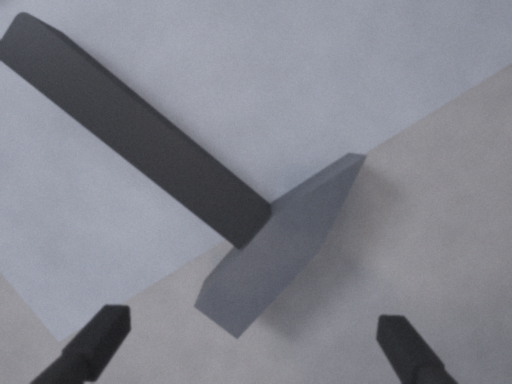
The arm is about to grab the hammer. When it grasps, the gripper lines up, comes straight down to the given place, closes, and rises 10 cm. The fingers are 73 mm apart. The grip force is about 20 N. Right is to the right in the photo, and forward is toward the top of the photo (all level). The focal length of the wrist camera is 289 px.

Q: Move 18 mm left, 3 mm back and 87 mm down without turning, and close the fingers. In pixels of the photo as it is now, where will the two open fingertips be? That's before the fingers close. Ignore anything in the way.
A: (165, 234) and (287, 239)

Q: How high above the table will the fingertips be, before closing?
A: 12 mm

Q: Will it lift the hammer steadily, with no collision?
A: No.
